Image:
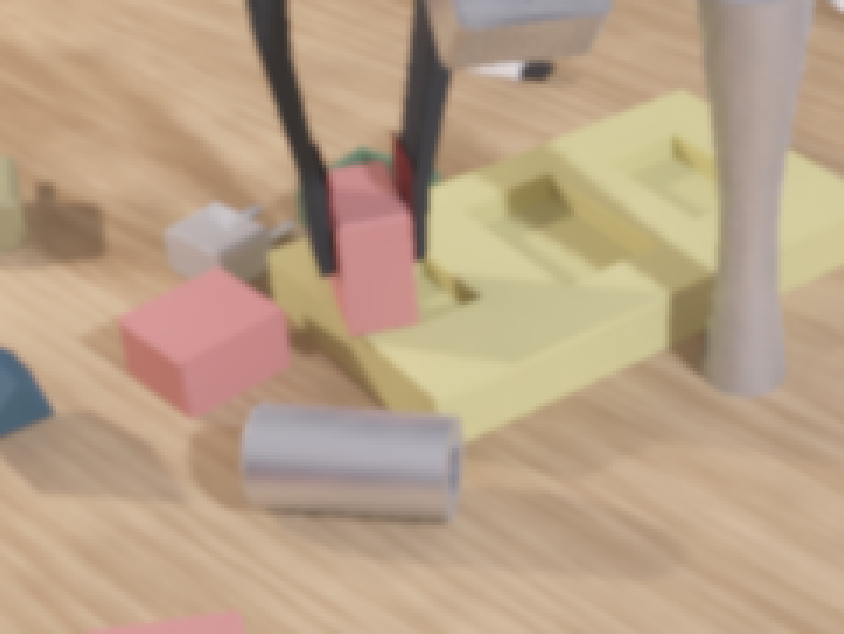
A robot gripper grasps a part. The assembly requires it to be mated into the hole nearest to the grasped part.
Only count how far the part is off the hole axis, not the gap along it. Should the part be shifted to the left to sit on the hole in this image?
No
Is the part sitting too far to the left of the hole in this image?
Yes
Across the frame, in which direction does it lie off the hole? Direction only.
left
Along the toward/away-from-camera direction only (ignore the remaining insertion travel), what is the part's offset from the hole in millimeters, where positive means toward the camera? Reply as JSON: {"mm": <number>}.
{"mm": 9.2}
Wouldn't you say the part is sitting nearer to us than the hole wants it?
Yes
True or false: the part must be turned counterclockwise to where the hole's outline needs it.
True
